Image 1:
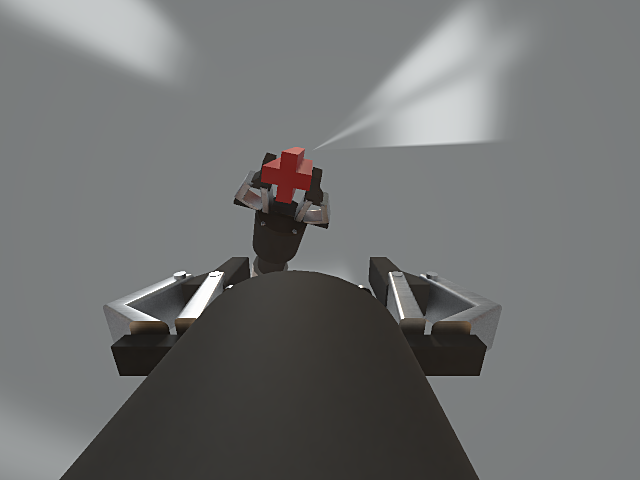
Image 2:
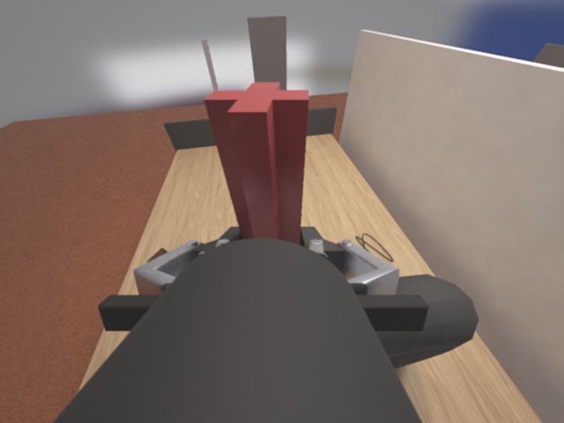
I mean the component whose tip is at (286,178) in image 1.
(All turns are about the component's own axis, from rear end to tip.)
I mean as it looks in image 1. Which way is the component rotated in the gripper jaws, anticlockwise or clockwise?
Anticlockwise
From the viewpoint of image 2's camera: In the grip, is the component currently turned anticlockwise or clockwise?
Clockwise
